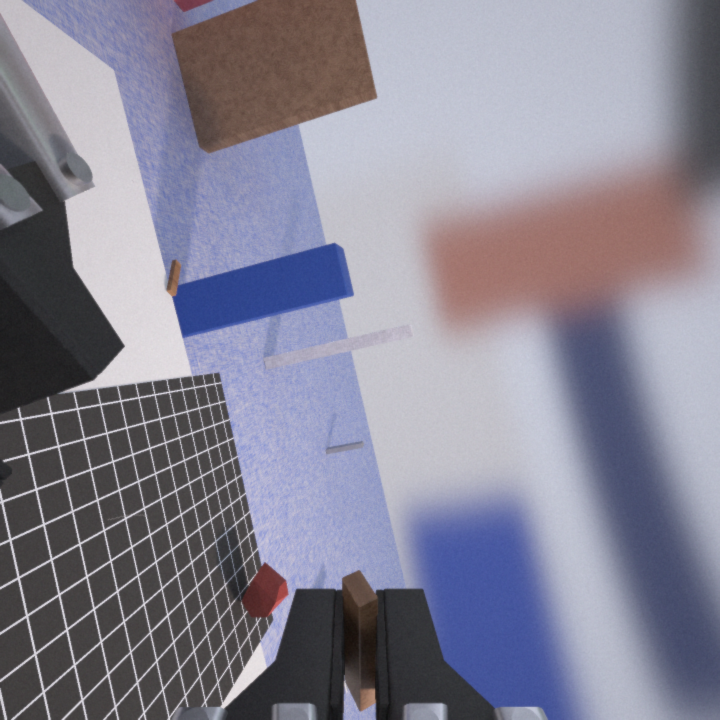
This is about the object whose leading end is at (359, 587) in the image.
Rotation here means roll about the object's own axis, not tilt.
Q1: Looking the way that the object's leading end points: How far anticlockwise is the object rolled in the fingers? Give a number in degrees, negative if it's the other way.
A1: -28
